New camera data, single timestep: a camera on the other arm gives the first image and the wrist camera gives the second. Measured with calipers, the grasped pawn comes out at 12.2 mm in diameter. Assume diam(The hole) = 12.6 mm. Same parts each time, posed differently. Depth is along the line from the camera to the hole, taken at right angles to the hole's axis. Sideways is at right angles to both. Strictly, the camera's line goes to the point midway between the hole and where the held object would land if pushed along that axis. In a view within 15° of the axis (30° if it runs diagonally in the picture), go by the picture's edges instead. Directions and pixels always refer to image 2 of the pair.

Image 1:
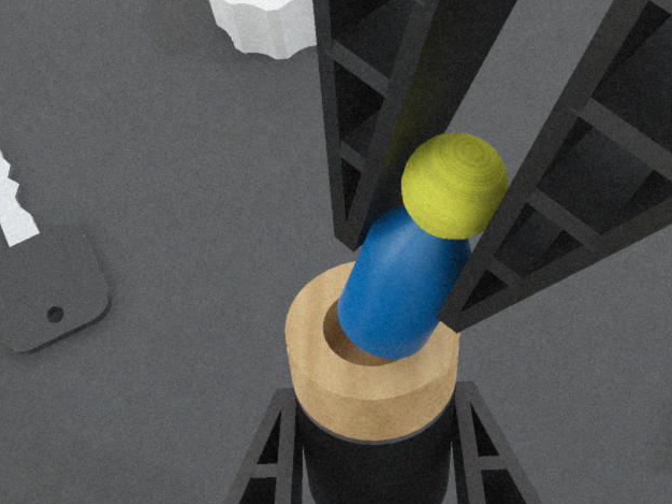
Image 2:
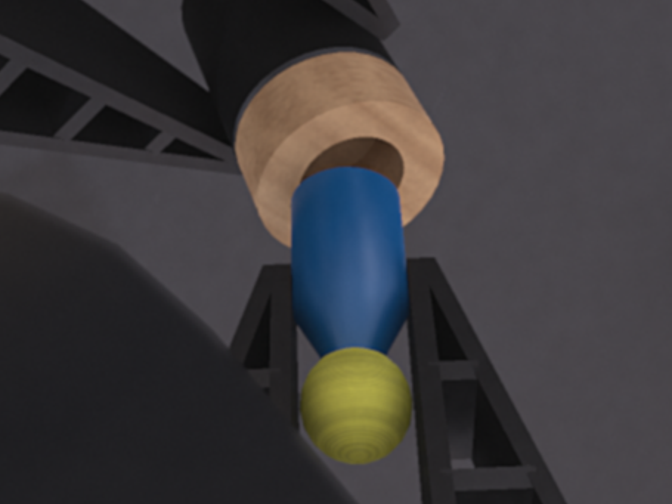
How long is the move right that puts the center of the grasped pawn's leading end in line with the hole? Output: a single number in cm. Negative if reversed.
0.17
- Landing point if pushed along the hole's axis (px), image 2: (338, 186)

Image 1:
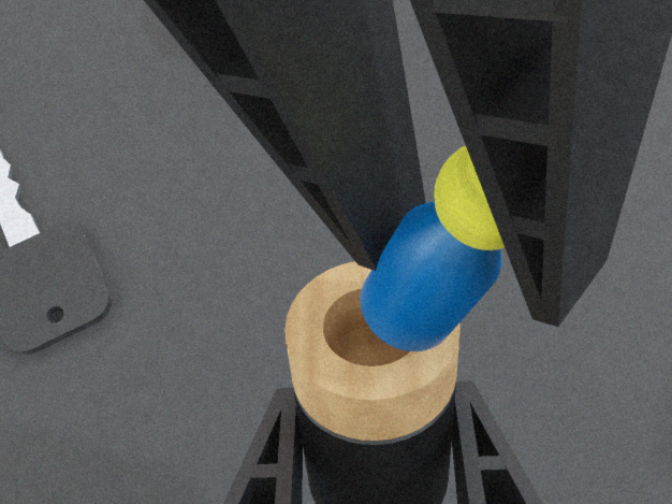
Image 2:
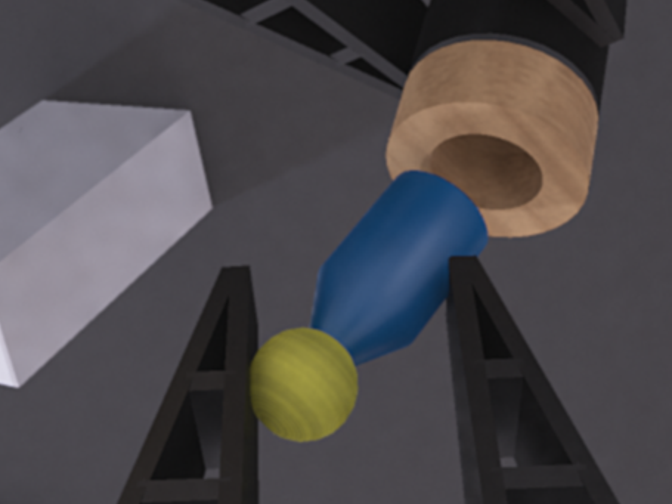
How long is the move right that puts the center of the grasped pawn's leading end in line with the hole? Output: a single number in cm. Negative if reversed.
0.36
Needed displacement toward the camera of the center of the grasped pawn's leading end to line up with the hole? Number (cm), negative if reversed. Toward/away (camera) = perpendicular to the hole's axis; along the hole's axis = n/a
0.25
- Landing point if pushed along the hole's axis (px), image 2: (449, 179)

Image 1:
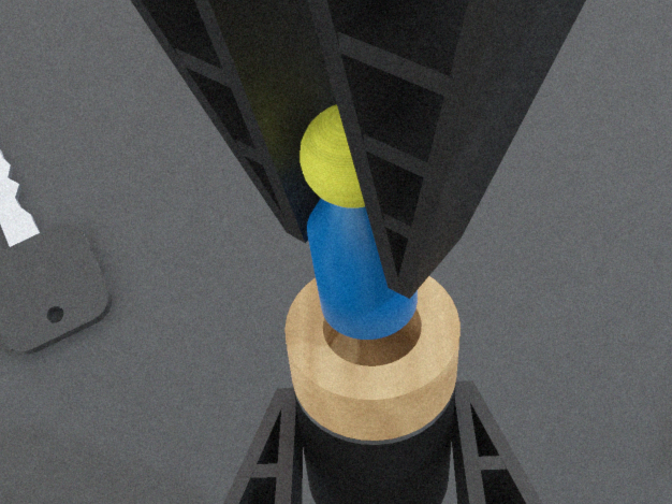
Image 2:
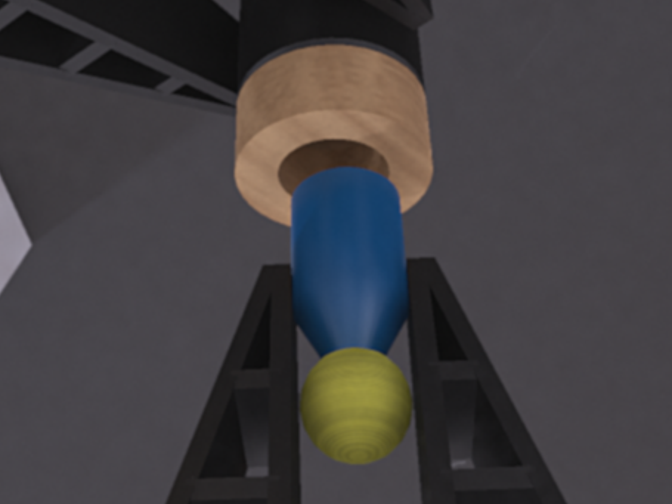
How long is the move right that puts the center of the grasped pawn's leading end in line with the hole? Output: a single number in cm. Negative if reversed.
-0.12
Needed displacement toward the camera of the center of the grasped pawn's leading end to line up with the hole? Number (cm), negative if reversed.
0.11
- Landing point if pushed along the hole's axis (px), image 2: (344, 179)

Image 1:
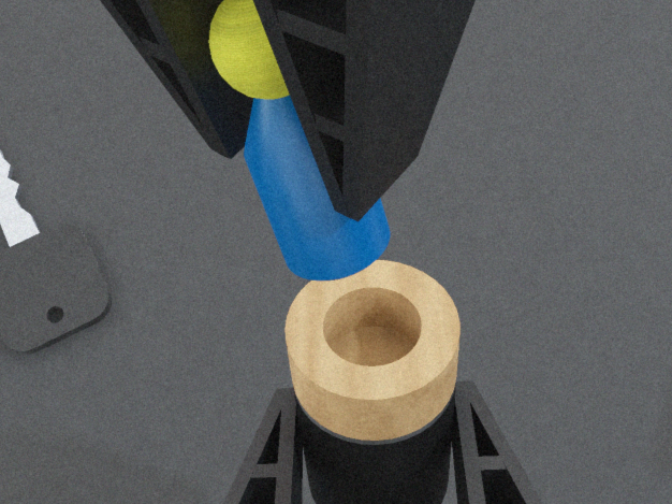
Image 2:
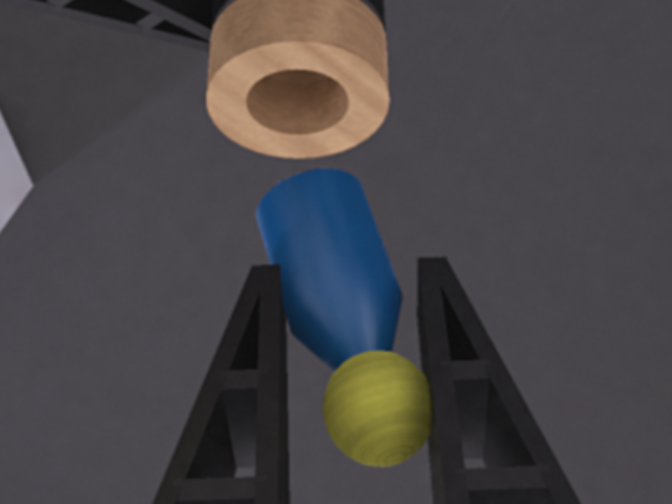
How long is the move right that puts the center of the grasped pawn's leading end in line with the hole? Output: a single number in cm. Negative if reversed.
-0.14
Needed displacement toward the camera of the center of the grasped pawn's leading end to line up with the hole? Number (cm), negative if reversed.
-0.36
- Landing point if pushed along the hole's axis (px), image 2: (309, 83)

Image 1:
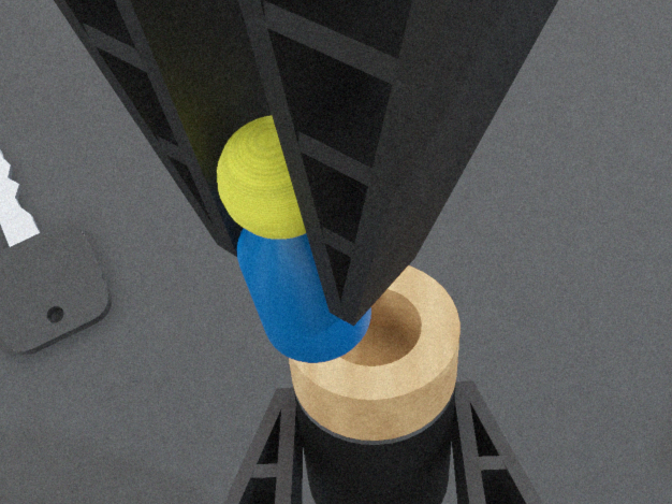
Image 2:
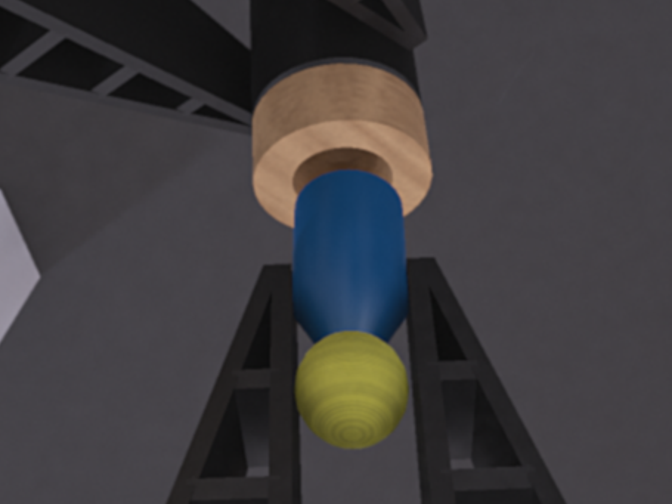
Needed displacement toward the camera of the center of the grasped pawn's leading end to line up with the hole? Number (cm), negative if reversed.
-0.96
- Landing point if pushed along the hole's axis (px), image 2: (341, 128)

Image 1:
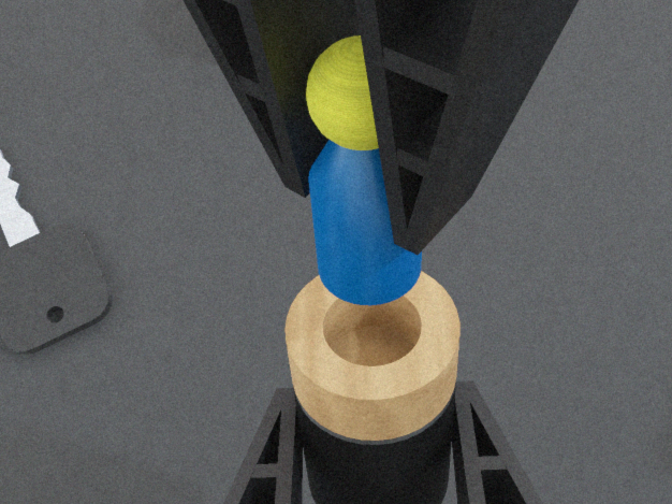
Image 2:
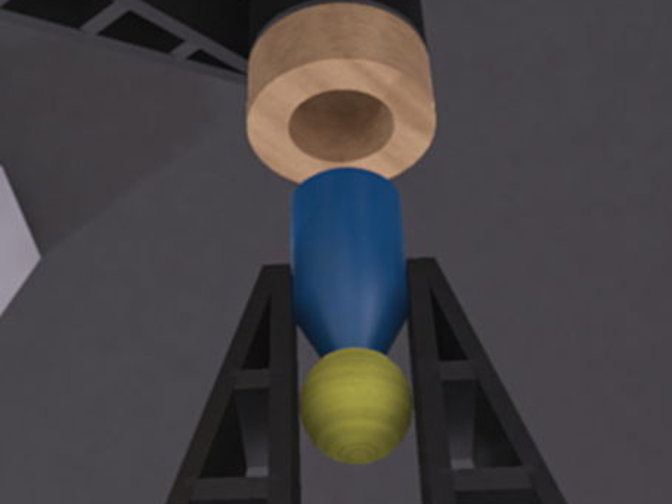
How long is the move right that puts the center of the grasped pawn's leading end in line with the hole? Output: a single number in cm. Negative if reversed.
0.00
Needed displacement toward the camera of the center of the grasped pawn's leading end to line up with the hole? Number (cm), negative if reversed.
0.00
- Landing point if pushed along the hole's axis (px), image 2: (341, 126)
